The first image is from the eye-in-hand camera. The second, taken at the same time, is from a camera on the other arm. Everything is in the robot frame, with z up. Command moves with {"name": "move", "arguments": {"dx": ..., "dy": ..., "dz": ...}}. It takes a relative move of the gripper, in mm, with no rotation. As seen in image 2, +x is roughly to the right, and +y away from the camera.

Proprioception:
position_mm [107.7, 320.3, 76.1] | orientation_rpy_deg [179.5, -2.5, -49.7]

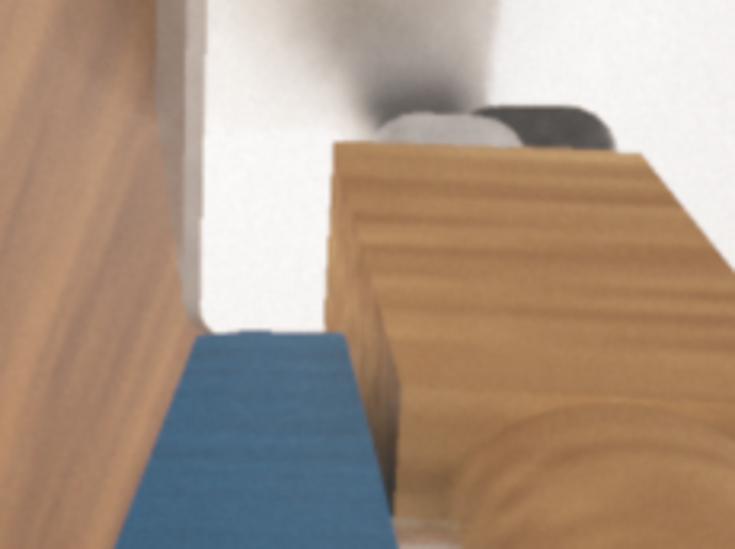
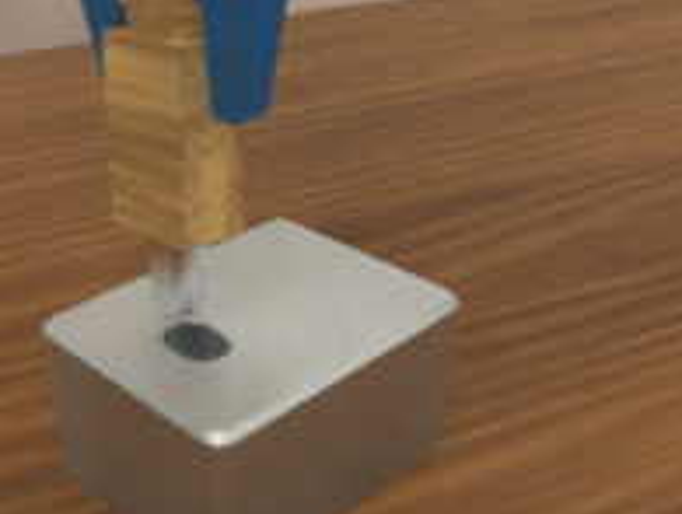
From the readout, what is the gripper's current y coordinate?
320.3

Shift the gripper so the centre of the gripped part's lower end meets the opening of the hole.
{"name": "move", "arguments": {"dx": 3.4, "dy": -7.5, "dz": -3.5}}

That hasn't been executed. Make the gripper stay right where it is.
{"name": "move", "arguments": {"dx": 0.0, "dy": 0.0, "dz": 0.0}}
